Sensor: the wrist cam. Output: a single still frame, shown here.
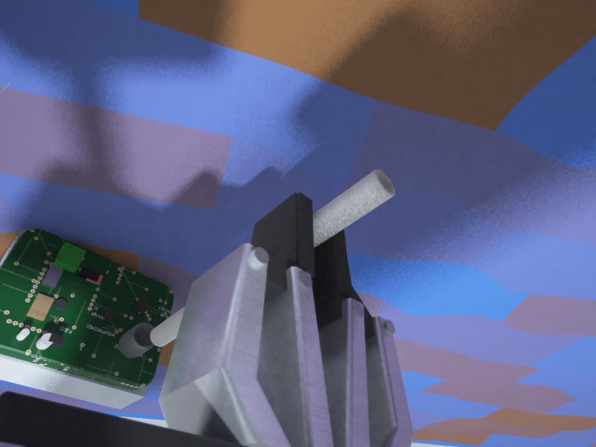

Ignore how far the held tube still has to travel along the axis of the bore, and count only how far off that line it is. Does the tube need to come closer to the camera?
Yes.
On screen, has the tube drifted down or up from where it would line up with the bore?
Down
